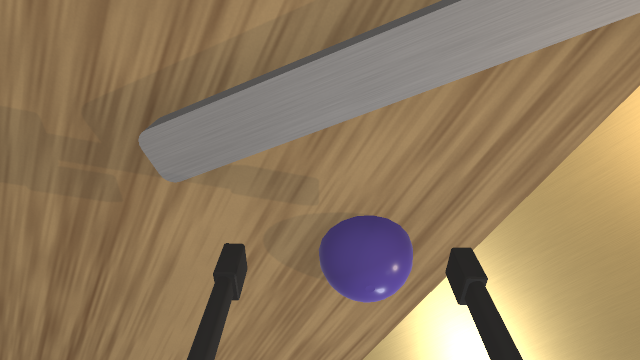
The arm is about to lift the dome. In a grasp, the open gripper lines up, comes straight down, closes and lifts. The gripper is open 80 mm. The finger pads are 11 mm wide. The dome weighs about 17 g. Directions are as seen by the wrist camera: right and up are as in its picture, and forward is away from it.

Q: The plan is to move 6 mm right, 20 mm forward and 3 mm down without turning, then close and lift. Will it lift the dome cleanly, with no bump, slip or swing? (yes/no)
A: no

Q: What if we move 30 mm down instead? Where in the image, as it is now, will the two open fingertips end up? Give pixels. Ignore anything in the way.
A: [246, 331] and [447, 335]
